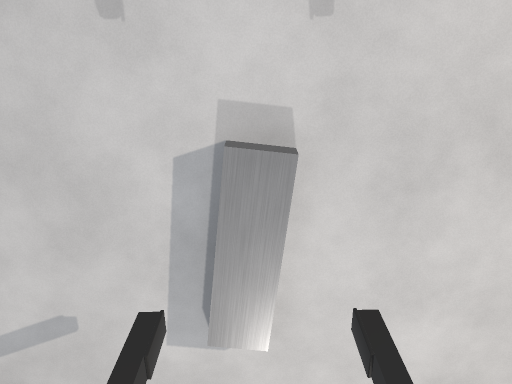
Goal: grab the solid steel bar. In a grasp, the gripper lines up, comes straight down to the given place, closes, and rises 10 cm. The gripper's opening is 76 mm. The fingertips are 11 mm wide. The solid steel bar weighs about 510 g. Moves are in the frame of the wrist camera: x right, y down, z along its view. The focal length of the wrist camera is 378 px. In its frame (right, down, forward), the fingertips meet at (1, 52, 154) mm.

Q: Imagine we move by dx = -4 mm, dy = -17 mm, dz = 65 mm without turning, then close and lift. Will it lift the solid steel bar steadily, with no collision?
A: Yes
